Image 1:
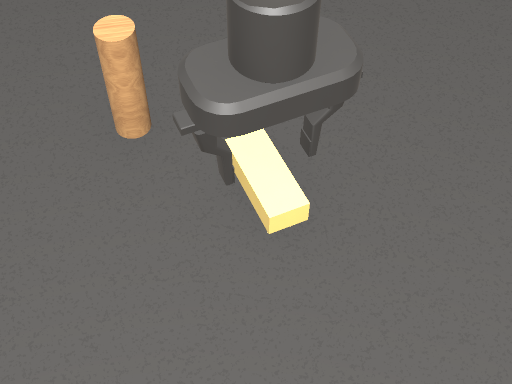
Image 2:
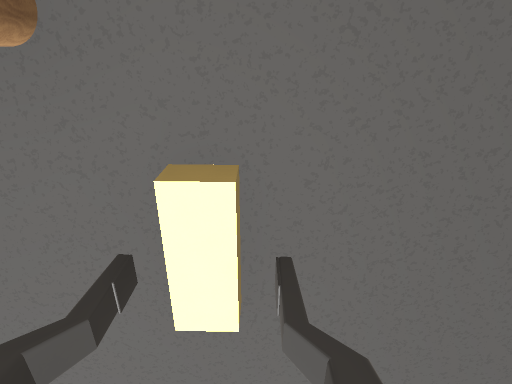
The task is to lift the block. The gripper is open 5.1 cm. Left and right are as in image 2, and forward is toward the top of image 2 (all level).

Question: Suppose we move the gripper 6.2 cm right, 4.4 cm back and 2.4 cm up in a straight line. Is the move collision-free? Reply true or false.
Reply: true
